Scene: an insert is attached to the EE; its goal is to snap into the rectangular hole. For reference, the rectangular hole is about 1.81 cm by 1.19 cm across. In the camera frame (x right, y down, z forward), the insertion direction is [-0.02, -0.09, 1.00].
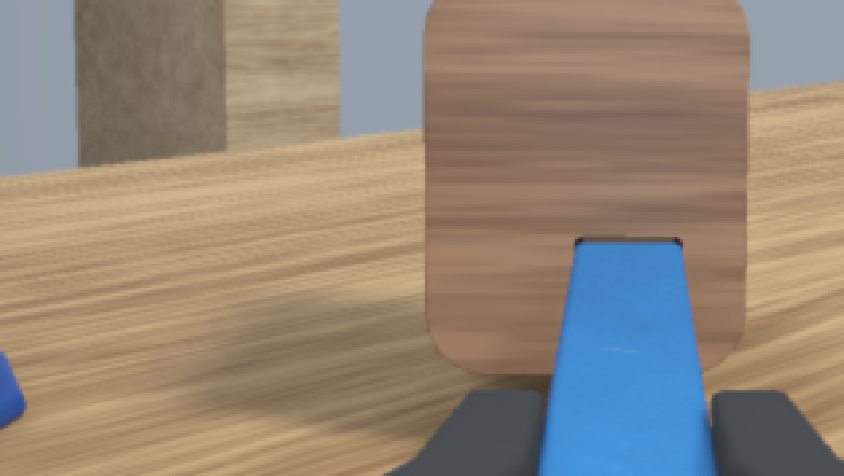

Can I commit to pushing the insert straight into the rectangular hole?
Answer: Yes. It's lined up and straight, so slide it straight in.

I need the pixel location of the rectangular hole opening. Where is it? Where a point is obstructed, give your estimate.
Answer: (628, 271)

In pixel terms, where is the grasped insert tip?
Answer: (628, 277)

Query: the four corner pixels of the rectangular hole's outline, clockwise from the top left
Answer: (573, 235), (683, 236), (682, 306), (573, 306)

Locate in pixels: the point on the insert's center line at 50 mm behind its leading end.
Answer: (627, 374)

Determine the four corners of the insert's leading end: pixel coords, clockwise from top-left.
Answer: (574, 243), (682, 243), (681, 312), (574, 311)

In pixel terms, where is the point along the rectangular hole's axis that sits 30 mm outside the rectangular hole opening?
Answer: (627, 321)

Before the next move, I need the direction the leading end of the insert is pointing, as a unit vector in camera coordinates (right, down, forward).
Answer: [-0.02, -0.09, 1.00]

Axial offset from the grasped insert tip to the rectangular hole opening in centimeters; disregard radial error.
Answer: Hard to tell when looking along the axis: probably 0.00 to 0.80 cm. A look from the side would settle it.

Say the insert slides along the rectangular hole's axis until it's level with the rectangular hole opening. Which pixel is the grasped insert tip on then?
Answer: (628, 271)
